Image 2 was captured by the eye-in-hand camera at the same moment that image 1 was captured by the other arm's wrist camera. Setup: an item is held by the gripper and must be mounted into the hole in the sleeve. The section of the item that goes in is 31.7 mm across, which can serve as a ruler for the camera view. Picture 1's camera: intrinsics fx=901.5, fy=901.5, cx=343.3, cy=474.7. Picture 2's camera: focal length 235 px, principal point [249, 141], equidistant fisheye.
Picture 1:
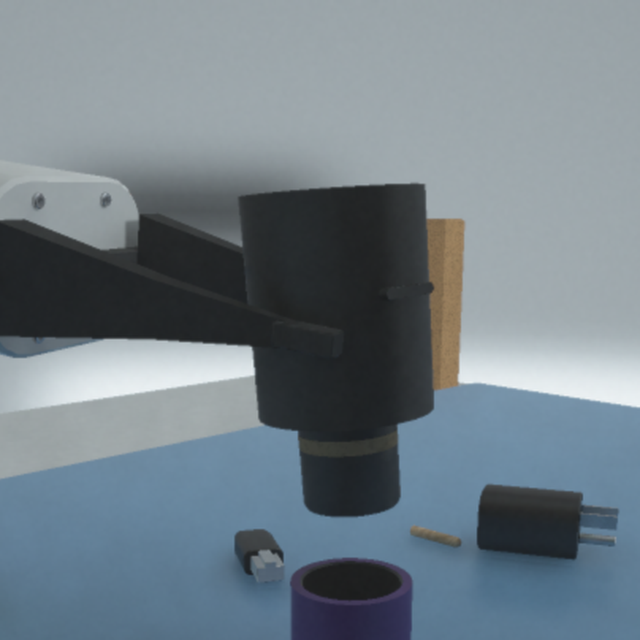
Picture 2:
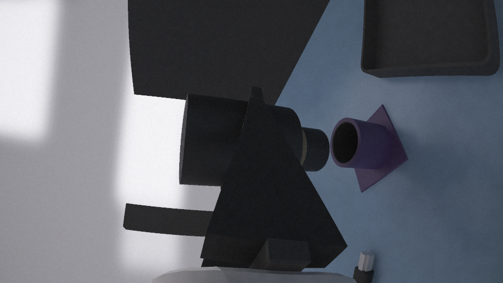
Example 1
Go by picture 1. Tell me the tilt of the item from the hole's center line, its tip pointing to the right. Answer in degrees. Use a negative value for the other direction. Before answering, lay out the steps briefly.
Tip at [352, 502]
50 mm back along its center line: [342, 349]
If it were straight, that would be at [353, 349]
The difference has a component of 11.2 px to the left
At about 3.22 px/mm, that's 11.2 / 3.22 = 3.5 mm
Its back end leans asin(3.5 / 50) = 4° that way, so its tip points to the right
=> 4
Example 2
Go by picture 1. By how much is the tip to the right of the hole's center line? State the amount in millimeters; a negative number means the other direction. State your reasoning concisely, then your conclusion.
Tip at [352, 502], hole at [351, 579]
Gap along the axis ≈ 23.4 mm
Pushed straight in, it lands at [352, 569]
Its miss has a component of 0.5 px to the right
Scale that way ≈ 3.05 px/mm
Offset = 0.5 / 3.05 = 0.2 mm
=> 0.2
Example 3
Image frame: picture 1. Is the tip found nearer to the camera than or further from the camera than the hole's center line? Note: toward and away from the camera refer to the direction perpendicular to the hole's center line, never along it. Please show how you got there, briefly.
Picture 1: tip at [352, 502], hole at [351, 579]
Picture 2: tip at [317, 150], hole at [344, 142]
Let g be the gap along the axis, d the offset away from picture 1's camera, and s the offset to the right in picture 1
s ≈ 0.2 mm
In picture 1 it looks 25.0 mm out along the axis: 0.92 g + 0.38 d = 25.0
In picture 2 it looks 8.7 mm across the axis (down is positive): 0.99 d - 0.15 s = 8.7
Solving: g = 23.5 mm, d = 8.8 mm
=> further
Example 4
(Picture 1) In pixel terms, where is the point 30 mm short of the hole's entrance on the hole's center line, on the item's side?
[352, 491]
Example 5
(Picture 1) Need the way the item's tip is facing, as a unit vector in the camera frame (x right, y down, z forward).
[0.07, 0.96, 0.27]
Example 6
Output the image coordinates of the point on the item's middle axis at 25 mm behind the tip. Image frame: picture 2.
[288, 148]
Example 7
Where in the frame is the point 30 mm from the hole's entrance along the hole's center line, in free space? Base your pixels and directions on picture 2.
[312, 138]
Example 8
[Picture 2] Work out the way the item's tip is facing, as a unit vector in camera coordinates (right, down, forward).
[0.94, 0.09, 0.32]
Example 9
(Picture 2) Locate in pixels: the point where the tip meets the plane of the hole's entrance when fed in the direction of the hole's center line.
[341, 153]
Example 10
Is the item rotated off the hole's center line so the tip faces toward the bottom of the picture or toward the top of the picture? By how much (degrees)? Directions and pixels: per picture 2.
1° up
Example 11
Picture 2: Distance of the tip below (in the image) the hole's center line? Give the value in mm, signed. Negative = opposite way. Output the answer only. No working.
8.6
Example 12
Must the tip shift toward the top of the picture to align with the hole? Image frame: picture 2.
yes
